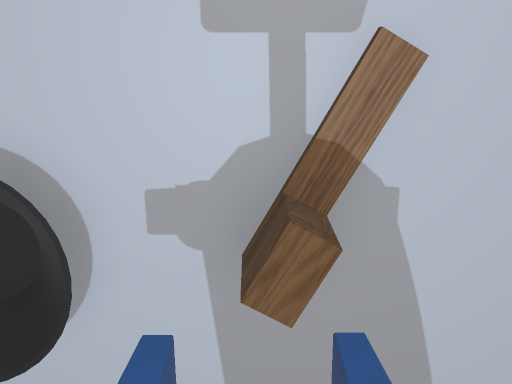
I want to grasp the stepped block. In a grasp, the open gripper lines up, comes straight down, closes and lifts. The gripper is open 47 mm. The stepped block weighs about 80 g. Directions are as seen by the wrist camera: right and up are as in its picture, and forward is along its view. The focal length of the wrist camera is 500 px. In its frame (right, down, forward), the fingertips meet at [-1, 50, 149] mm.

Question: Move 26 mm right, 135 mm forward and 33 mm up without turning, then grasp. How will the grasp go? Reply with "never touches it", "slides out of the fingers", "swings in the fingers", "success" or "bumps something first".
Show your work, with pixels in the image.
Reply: Open fingertips: [259, 223] and [342, 223]
Their height above the table: 30 mm
Way in: clear.
The fingers overlap it by 34 mm from their tips.
Width at the pads: 39 mm
Once gripped, the pads press on it about 15° from head-on.
Weight: about 80 g
Center of mass: [302, 221], 2 mm horizontally from the middle of where it's gripped
The pads can hold that.
Answer: success

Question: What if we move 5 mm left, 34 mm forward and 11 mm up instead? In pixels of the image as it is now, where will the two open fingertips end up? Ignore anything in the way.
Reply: [175, 300] and [303, 298]

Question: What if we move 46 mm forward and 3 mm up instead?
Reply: [194, 314] and [314, 313]

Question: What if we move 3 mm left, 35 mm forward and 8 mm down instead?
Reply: [183, 350] and [310, 348]

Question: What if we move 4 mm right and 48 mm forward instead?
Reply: [206, 320] and [324, 318]
